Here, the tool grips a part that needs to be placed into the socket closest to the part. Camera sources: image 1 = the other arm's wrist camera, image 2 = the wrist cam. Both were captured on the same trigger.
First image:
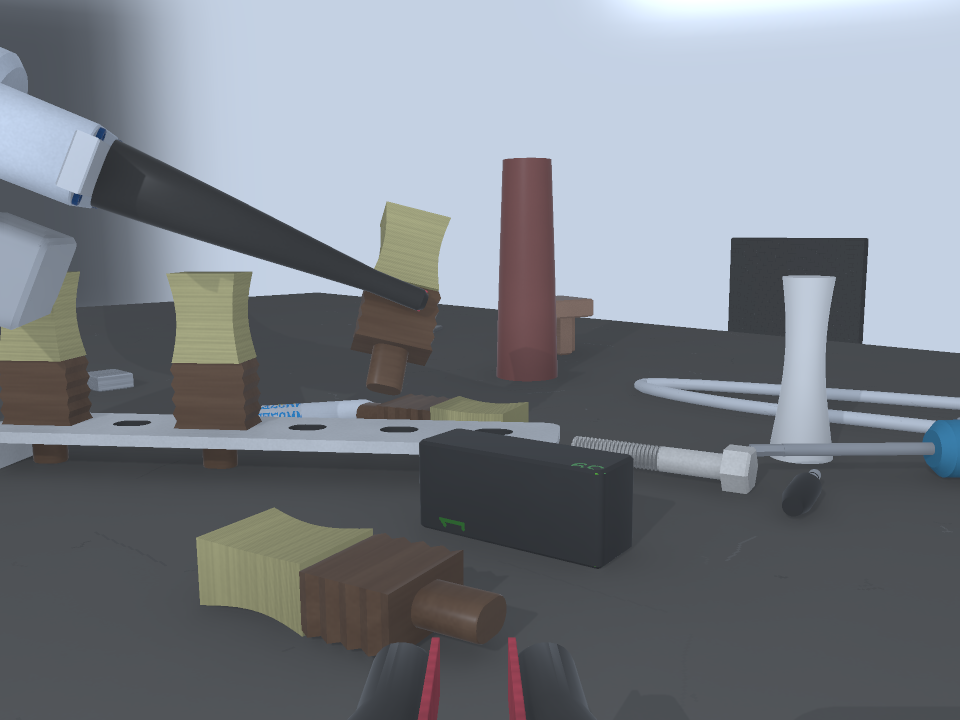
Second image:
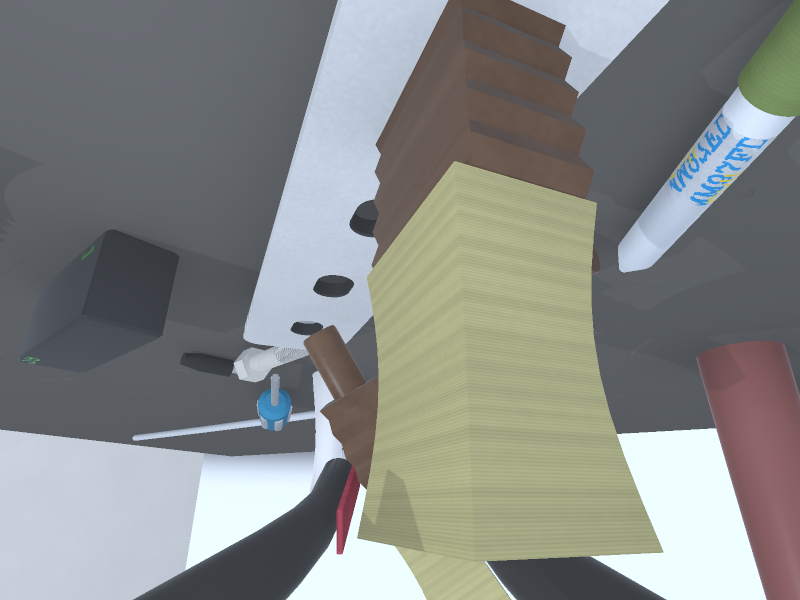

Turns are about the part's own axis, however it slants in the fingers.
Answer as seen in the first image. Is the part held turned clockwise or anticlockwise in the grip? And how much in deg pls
7.2 degrees anticlockwise

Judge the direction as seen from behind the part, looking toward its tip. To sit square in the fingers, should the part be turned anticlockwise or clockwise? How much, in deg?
7.2 degrees anticlockwise

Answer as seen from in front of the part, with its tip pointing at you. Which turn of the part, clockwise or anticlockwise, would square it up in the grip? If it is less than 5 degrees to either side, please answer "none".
Clockwise
